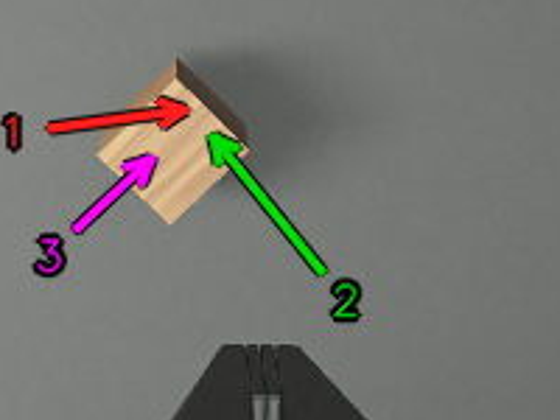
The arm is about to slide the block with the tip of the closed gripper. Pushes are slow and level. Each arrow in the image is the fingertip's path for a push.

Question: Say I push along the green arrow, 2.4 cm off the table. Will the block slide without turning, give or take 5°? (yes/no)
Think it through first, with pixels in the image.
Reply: The push goes from (321, 271) to (213, 137).
In the image, it goes mostly up.
The center of mass is at (173, 138). Projected to the push's height, it's at (173, 146).
The push's line passes right of the center of mass.
Pushing up, right of the center of mass, turns it counterclockwise.
Answer: no
